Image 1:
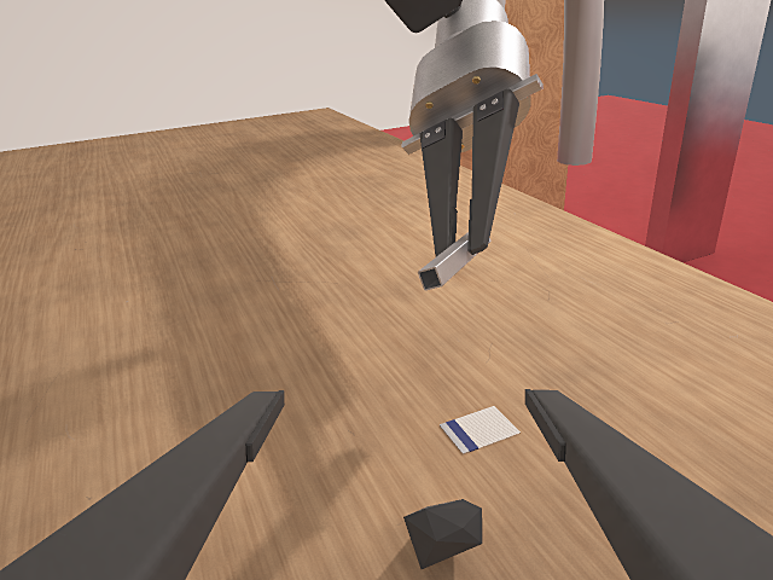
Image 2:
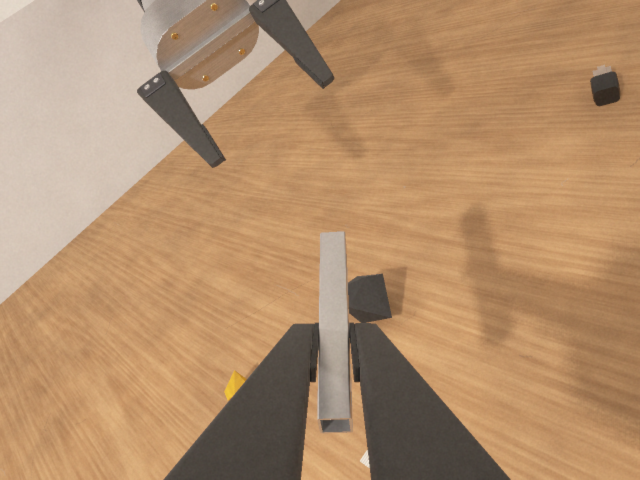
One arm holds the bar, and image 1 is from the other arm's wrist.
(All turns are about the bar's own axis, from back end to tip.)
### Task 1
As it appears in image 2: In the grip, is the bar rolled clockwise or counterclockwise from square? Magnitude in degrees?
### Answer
counterclockwise, 4.0 degrees

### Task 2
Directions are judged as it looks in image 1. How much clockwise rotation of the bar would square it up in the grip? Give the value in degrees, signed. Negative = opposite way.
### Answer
-4.0

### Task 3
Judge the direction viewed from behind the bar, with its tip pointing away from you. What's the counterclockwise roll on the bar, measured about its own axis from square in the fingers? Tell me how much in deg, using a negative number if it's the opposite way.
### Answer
4.0

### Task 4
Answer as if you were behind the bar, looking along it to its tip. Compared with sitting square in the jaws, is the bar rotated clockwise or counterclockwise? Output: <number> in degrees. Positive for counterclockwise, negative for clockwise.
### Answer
4.0

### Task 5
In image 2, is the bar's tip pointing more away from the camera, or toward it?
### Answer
away
